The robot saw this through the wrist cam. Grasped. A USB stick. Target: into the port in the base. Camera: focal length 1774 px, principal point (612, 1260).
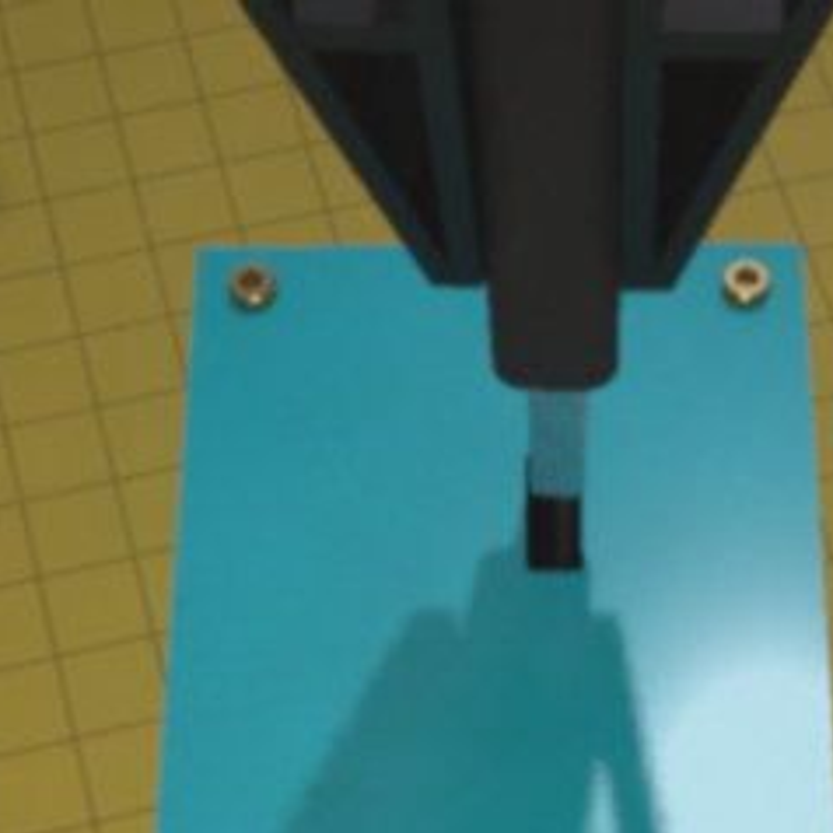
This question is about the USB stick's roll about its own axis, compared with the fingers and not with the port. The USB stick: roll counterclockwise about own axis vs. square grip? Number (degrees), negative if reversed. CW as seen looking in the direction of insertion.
0

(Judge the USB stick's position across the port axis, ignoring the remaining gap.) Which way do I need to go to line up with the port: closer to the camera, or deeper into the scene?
Closer to the camera.

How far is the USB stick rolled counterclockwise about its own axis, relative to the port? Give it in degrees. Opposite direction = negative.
-2
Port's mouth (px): (554, 512)
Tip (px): (560, 438)
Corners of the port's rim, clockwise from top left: (525, 454), (582, 453), (583, 571), (525, 572)
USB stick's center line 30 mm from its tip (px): (551, 109)
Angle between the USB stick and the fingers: 17°
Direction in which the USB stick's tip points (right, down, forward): [-0.01, 0.31, 0.95]
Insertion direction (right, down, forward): [-0.01, 0.31, 0.95]

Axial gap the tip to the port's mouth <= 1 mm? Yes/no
No
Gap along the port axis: 7.3 mm
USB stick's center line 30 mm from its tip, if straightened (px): (551, 109)
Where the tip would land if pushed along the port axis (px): (561, 500)
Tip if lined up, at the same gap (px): (552, 450)
